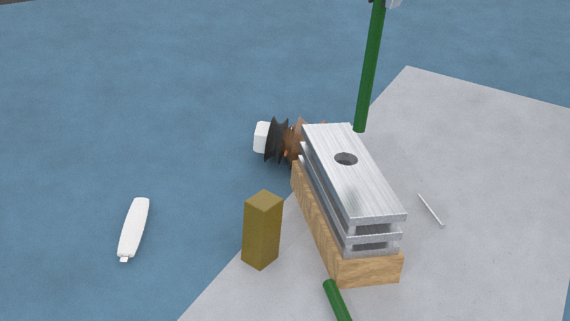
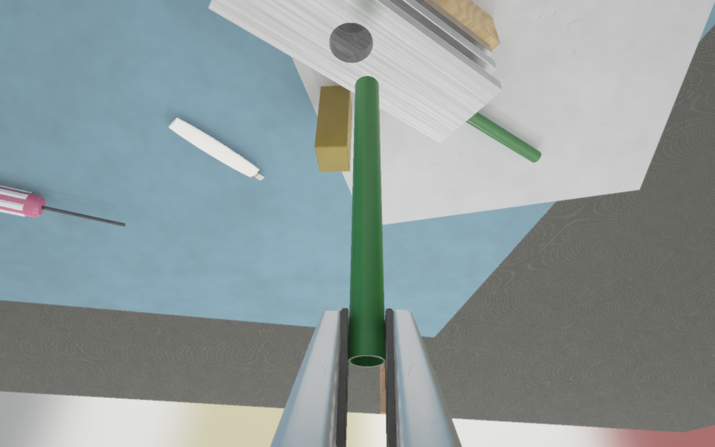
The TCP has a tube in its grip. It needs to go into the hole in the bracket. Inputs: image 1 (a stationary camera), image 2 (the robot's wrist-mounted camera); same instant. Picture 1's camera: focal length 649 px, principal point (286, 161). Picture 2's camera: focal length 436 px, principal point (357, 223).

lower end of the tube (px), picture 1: (358, 130)
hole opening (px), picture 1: (346, 158)
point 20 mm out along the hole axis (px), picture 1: (349, 136)
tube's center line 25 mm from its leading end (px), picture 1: (363, 99)
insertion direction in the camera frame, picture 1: [-0.08, 0.84, 0.54]
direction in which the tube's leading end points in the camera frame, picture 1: [-0.09, 0.84, 0.54]
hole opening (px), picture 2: (351, 43)
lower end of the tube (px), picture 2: (367, 86)
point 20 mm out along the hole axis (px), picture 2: (349, 72)
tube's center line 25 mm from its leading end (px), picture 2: (367, 131)
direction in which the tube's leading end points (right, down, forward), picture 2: [0.01, -0.82, 0.58]
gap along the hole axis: 28.4 mm
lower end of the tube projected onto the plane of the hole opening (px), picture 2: (367, 43)
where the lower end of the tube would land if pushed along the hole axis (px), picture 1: (353, 162)
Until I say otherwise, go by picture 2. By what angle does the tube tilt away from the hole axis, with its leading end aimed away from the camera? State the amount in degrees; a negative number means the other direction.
0.0
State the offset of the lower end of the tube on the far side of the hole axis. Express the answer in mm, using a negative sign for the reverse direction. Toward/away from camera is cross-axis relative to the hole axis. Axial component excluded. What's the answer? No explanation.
-0.2
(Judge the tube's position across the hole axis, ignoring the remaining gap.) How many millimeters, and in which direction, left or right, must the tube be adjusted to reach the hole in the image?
6.9 mm, left
